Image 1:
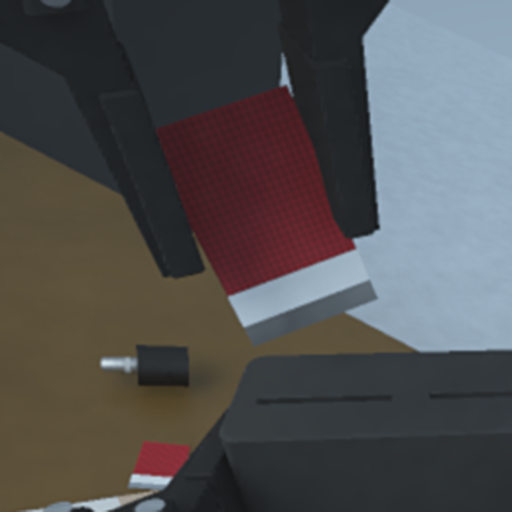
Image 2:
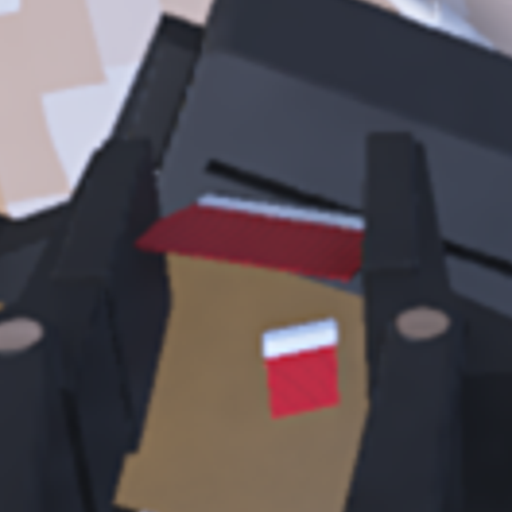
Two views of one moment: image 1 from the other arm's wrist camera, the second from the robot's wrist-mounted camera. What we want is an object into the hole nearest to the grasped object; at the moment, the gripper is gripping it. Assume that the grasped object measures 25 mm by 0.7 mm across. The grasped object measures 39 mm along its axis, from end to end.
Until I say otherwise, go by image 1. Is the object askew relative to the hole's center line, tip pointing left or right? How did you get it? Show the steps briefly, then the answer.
Tip at (316, 322)
30 mm back along its center line: (240, 161)
If it were straight, that would be at (281, 162)
The difference has a component of 41.4 px left
At about 6.23 px/mm, that's 41.4 / 6.23 = 6.6 mm
Its back end leans asin(6.6 / 30) = 13° that way, so its tip points right
=> right
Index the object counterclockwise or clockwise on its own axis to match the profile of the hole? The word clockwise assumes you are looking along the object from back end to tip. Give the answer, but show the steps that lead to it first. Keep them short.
Across its tip, its midline runs from (256, 345) to (376, 299)
Matched to the hole, that would run from (258, 339) to (375, 304)
So it's rolled about 16° counterclockwise
=> clockwise
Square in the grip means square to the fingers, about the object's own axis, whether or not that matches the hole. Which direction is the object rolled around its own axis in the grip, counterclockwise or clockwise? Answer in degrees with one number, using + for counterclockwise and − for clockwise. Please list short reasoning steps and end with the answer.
Across its tip, its midline runs from (256, 345) to (376, 299)
Square in the fingers, that would run from (256, 347) to (374, 297)
So it's rolled about 9° clockwise
=> -9
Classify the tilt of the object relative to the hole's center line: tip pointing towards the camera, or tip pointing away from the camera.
towards
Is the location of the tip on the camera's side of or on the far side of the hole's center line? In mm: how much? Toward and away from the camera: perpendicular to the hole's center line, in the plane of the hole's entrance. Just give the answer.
5.1 mm to the far side
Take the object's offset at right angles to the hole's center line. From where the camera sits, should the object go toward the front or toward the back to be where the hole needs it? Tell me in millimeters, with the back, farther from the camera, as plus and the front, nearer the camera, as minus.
-5.1 mm
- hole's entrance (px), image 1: (325, 398)
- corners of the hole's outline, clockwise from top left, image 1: (259, 397), (392, 393), (391, 399), (256, 403)
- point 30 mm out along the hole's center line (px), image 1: (293, 258)
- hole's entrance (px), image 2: (298, 196)
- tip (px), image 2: (311, 208)
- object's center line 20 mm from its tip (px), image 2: (274, 233)
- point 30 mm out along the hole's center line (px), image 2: (292, 300)
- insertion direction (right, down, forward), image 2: [-0.11, -0.47, 0.87]
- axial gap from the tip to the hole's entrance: 14.3 mm
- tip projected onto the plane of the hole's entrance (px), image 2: (313, 164)
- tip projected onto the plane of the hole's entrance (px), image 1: (330, 383)
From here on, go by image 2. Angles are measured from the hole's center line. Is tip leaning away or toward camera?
away
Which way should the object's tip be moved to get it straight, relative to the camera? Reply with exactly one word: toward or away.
toward
